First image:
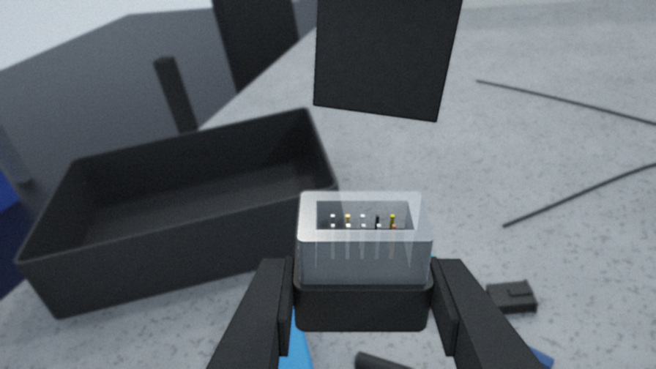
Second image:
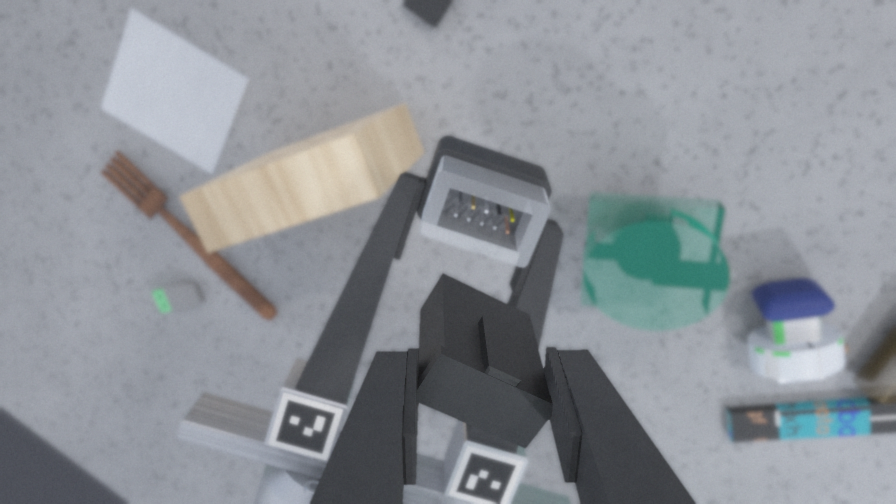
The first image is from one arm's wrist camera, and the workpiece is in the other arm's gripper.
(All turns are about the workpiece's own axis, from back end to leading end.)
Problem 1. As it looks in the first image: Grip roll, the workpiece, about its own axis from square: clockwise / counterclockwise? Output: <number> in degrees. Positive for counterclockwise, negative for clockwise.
-29
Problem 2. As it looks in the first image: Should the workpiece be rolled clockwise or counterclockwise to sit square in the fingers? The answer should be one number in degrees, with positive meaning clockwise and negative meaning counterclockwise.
-29
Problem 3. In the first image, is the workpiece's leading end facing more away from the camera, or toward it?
Away
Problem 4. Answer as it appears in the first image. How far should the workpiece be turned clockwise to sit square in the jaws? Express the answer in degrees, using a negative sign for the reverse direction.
-29
